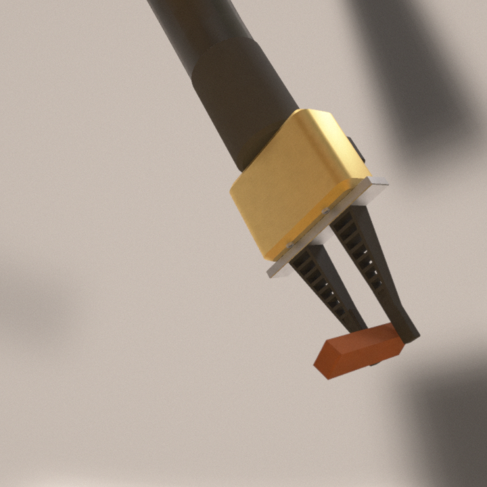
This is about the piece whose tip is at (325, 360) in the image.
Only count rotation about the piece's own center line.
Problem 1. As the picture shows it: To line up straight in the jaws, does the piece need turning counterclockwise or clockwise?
Clockwise

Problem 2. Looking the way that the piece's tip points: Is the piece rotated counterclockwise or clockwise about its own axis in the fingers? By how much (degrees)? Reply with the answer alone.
Clockwise, 22 deg

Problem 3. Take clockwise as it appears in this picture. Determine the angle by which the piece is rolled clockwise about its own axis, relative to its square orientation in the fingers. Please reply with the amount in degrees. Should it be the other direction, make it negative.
-22
